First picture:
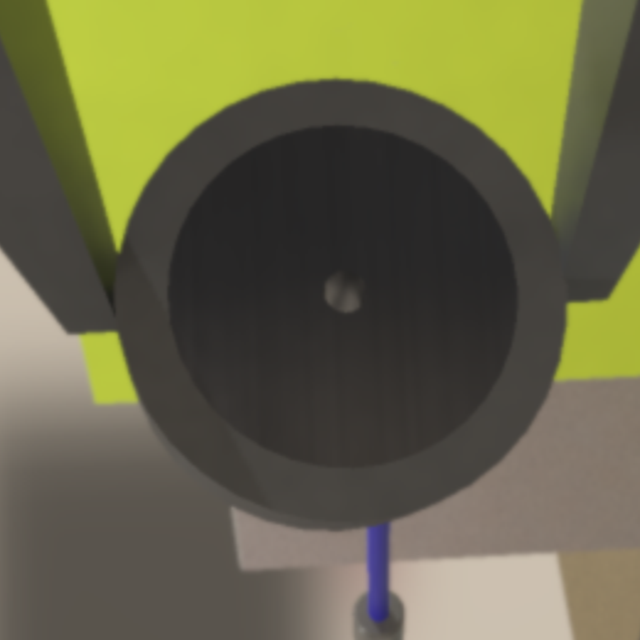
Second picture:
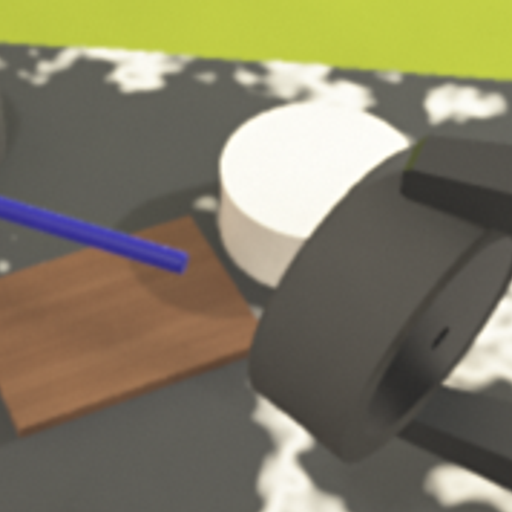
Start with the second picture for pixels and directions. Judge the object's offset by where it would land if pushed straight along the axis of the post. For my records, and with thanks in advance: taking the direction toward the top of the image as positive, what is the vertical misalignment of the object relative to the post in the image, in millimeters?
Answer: +5.9 mm

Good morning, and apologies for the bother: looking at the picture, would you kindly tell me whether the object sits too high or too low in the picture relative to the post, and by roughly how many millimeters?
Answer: Too high, by 5.9 mm

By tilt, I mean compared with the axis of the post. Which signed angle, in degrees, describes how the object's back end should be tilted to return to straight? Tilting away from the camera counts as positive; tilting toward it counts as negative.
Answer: +9°

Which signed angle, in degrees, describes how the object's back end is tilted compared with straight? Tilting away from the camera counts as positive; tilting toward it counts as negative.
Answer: -9°

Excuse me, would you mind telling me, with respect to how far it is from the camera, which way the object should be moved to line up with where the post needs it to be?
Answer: Farther from the camera

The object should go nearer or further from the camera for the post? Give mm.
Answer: Further, 1.3 mm.

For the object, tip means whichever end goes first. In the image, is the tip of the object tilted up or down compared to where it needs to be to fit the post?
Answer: up
